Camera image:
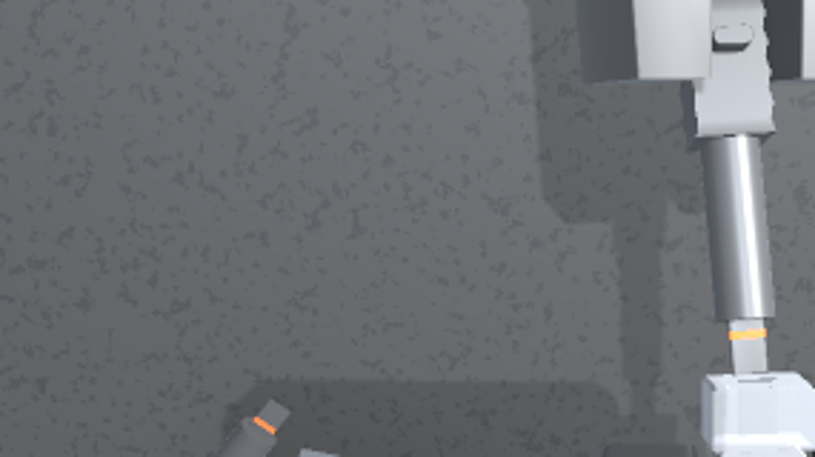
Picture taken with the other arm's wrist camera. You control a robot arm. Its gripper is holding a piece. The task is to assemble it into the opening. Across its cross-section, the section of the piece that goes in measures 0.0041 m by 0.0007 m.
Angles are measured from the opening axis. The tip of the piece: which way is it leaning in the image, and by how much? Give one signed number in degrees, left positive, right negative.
-5.6°
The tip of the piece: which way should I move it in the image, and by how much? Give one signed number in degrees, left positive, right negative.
5.6°
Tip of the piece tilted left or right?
Right
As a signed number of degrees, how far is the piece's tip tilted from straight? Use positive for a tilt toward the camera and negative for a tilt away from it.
+12.2°
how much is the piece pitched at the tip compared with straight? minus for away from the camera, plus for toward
+12.2°
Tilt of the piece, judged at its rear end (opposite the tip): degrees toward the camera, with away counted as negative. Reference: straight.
-12.2°
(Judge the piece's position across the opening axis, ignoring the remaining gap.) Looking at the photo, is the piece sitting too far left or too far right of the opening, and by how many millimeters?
Too far left, 0.8 mm
